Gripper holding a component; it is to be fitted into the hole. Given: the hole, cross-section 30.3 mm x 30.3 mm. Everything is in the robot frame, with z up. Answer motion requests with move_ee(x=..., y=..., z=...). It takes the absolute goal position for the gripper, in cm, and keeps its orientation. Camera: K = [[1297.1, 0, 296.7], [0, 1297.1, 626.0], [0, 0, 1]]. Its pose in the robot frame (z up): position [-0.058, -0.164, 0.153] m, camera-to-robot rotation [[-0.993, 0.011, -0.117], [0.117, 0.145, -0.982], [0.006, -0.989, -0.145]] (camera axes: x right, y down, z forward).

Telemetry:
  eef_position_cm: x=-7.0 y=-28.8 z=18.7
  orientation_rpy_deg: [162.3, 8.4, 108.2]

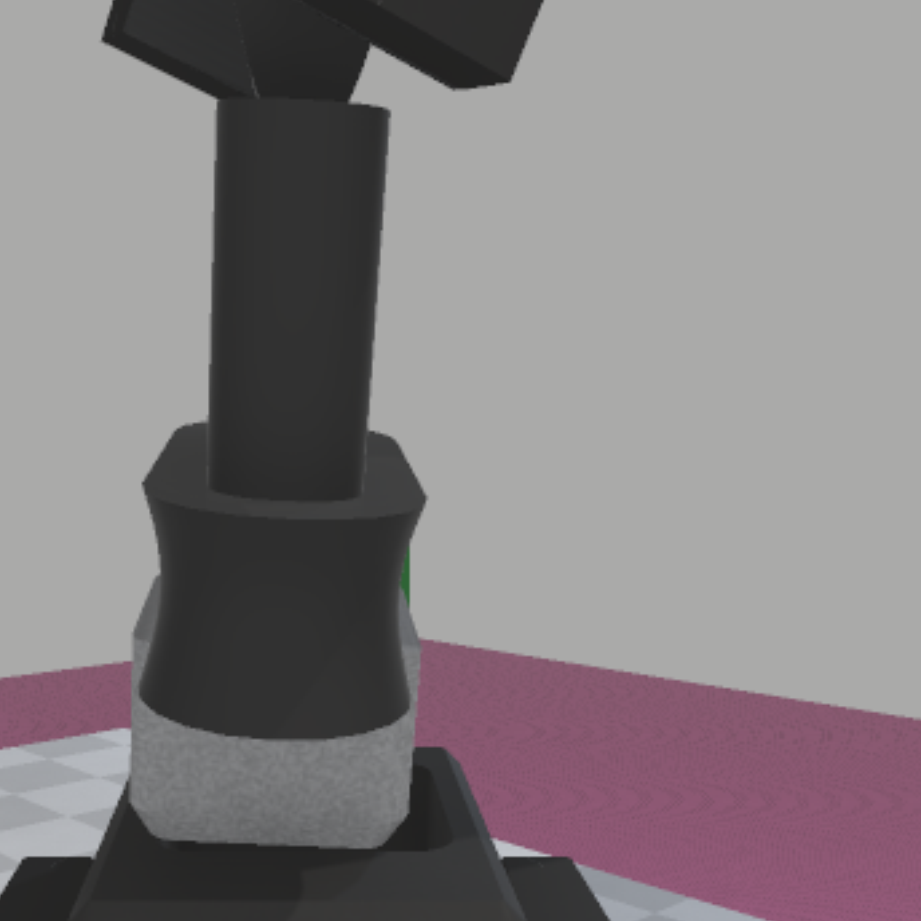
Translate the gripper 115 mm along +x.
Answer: move_ee(x=4.5, y=-28.8, z=18.7)
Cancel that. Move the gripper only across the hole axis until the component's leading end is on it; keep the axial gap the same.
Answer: move_ee(x=-7.4, y=-29.1, z=18.7)
